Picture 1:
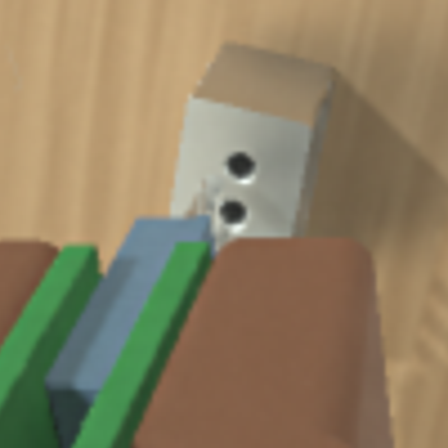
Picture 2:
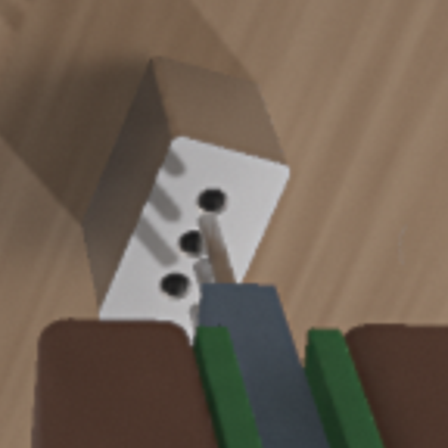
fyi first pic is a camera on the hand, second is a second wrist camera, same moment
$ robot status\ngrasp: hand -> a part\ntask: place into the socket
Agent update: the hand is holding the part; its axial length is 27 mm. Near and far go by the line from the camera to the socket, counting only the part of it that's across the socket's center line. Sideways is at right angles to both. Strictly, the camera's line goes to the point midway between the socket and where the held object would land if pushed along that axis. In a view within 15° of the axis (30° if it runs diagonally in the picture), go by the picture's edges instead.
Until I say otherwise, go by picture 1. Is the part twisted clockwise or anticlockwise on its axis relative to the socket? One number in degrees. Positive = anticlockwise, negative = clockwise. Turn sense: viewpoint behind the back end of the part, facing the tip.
16
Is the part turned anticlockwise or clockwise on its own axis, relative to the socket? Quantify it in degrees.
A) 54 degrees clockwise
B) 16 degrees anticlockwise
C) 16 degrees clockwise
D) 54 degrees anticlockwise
B
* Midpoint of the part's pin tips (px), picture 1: (221, 233)
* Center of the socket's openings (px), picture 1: (232, 214)
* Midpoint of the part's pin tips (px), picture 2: (203, 266)
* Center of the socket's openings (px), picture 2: (193, 244)
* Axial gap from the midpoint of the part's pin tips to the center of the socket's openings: 2.4 mm
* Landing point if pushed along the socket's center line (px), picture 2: (196, 243)
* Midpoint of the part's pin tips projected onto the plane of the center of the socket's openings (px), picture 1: (229, 216)
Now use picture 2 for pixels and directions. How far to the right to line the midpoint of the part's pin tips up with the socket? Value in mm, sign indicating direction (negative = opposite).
-0.2
